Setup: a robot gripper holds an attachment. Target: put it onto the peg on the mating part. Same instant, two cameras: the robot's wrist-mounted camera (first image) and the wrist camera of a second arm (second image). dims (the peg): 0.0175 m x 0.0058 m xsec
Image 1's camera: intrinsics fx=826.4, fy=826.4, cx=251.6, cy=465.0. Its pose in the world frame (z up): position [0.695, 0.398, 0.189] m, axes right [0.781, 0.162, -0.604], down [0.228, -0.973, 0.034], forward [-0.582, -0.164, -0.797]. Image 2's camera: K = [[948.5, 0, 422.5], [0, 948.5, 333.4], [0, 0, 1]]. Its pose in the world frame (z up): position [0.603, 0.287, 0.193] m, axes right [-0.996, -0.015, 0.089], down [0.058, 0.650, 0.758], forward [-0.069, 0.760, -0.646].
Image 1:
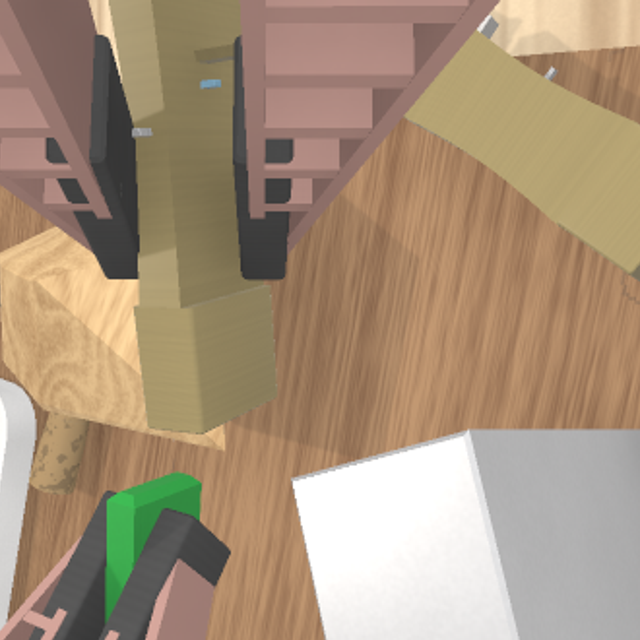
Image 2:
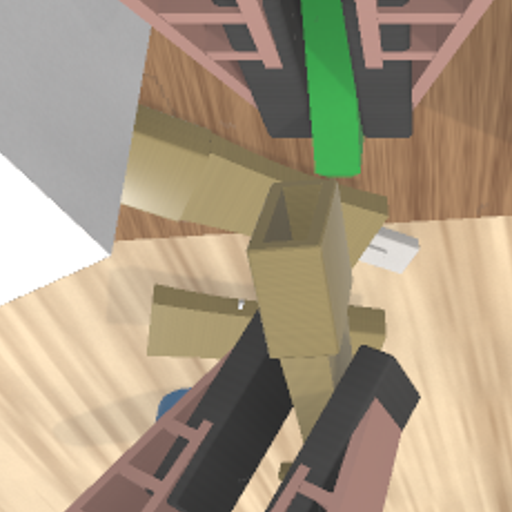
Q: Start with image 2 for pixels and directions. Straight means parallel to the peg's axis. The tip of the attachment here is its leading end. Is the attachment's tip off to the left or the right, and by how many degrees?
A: The left, 4°
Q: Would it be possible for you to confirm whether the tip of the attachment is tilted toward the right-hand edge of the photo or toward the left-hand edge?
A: It is tilted toward the left-hand edge.
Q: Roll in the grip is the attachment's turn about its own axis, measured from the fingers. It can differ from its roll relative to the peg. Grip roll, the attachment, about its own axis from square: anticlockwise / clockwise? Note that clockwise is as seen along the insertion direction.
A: Clockwise
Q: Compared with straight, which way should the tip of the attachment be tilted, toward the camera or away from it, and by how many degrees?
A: Toward the camera, 7°
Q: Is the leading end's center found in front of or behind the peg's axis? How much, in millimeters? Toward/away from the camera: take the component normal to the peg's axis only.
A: 5 mm behind
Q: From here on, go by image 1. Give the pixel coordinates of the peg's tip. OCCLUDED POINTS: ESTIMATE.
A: (156, 483)
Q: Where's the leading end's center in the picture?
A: (215, 412)
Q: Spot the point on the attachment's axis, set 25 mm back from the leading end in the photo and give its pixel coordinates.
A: (201, 252)
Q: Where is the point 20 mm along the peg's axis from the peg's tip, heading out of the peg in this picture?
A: (159, 363)
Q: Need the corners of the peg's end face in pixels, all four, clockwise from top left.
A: (119, 491), (176, 471), (190, 475), (133, 495)
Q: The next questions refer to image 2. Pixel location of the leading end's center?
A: (294, 211)
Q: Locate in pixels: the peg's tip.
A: (342, 149)
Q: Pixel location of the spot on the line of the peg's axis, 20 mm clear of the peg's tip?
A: (350, 267)
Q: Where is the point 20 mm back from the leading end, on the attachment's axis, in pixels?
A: (314, 323)
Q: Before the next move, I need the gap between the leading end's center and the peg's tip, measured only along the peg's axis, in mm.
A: 13
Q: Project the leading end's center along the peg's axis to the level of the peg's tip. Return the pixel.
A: (286, 134)
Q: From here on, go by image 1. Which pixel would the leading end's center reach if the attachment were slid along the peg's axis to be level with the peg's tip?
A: (211, 488)
